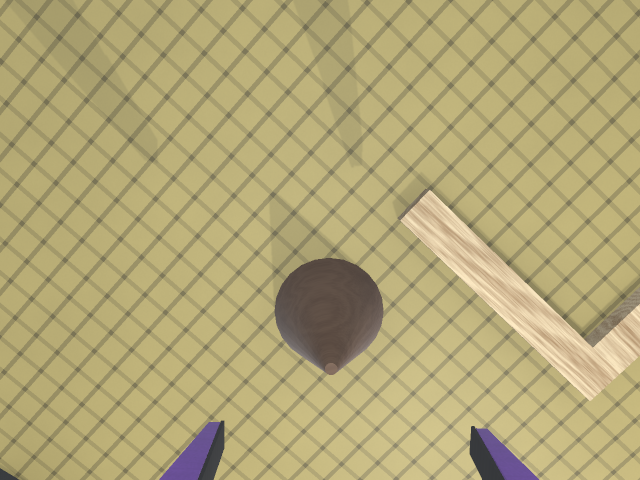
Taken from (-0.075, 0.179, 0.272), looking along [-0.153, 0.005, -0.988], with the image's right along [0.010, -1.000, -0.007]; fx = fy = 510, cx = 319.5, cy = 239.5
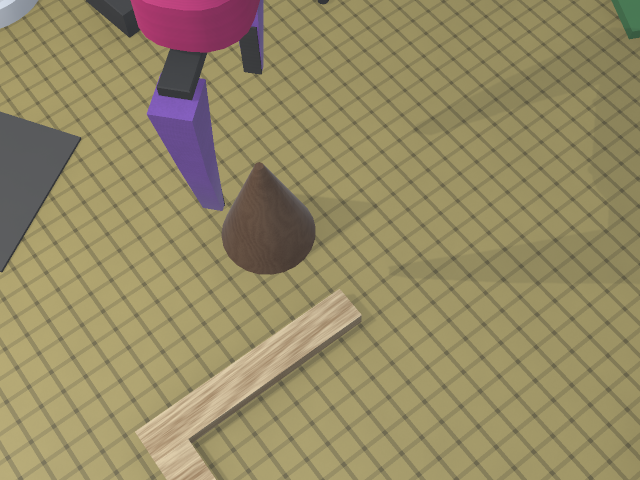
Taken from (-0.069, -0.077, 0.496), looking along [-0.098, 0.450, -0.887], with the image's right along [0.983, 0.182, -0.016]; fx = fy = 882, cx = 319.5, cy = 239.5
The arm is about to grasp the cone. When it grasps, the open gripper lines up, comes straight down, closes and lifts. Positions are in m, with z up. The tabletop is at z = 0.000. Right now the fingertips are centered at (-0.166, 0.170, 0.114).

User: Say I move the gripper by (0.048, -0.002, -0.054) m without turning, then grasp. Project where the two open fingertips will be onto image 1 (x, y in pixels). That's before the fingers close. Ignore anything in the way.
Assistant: (250, 261) and (444, 265)

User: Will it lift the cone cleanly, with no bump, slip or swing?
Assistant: No.

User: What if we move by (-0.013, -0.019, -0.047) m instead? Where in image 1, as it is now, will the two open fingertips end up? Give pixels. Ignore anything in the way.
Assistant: (290, 404) and (481, 408)

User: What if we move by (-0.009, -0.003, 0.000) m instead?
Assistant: (234, 459) and (478, 465)

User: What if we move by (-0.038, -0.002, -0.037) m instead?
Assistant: (248, 472) and (445, 476)

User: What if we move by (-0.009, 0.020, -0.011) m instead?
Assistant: (174, 439) and (402, 444)

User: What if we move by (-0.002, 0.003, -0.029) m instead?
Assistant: (231, 399) and (441, 404)

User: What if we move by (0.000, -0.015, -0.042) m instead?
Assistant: (280, 380) and (477, 385)
